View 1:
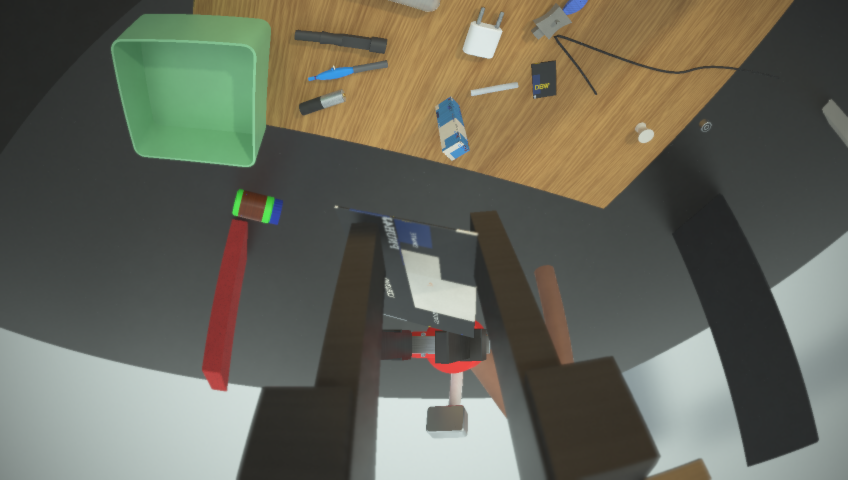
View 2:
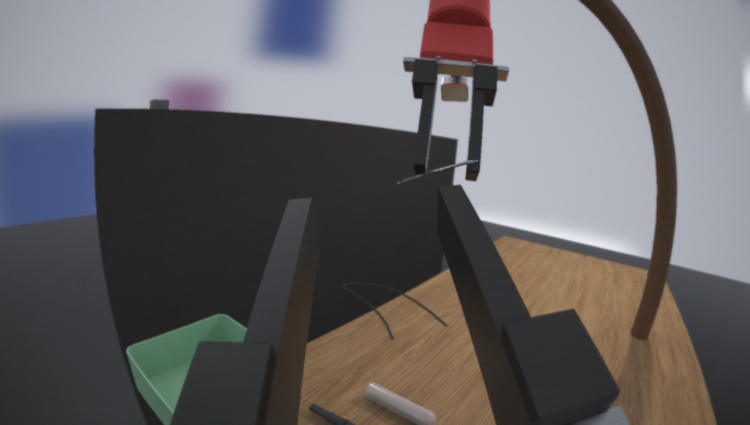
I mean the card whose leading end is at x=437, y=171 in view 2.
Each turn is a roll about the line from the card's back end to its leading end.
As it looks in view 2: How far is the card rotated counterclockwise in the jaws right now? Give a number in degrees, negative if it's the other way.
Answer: 22

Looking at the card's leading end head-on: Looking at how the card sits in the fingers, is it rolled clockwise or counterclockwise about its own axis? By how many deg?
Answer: Counterclockwise, 22°

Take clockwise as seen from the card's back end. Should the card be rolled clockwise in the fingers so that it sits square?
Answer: No

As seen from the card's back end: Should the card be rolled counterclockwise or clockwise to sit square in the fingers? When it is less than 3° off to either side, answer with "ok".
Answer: Counterclockwise
